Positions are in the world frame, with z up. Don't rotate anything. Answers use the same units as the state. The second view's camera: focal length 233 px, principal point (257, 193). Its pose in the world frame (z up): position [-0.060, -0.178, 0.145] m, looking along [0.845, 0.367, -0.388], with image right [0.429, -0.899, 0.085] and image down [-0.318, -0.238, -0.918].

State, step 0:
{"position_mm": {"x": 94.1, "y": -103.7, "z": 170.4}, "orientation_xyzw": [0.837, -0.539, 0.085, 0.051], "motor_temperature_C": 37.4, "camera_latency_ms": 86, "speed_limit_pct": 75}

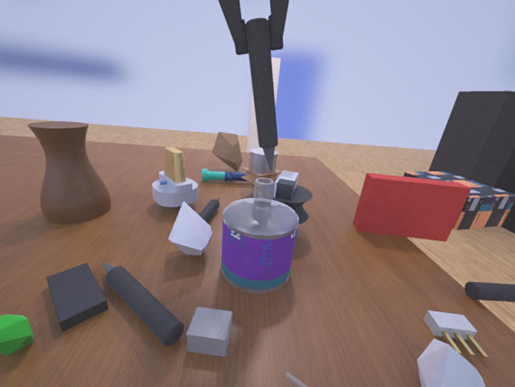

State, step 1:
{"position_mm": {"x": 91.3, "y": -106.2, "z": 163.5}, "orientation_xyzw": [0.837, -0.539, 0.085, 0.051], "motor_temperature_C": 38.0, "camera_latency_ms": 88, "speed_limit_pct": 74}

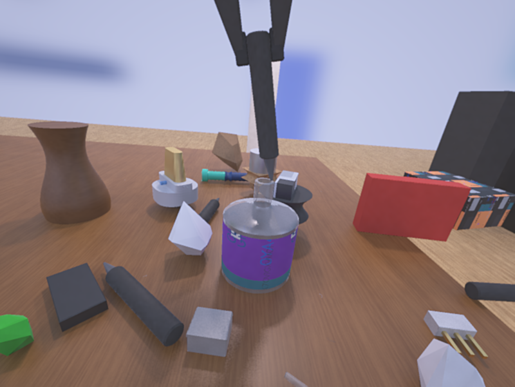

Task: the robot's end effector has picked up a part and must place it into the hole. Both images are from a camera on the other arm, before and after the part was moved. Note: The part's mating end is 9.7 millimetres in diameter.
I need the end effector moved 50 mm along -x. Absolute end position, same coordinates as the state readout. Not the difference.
{"x": 41.3, "y": -106.2, "z": 163.5}
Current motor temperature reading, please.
38.0 C
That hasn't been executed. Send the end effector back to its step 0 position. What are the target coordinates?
{"x": 94.1, "y": -103.7, "z": 170.4}
